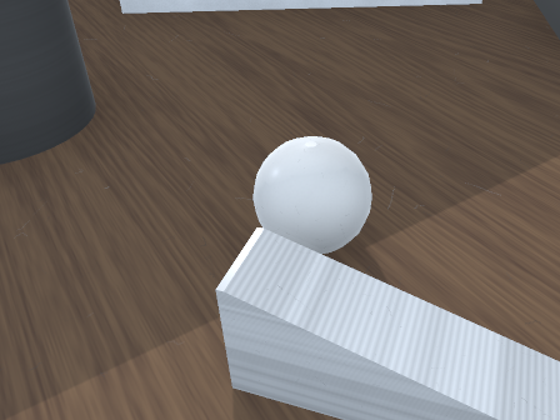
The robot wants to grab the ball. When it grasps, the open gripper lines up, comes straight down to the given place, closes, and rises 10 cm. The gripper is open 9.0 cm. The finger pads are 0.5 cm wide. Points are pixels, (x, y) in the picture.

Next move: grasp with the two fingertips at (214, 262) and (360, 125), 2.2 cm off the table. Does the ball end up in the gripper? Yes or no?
Yes
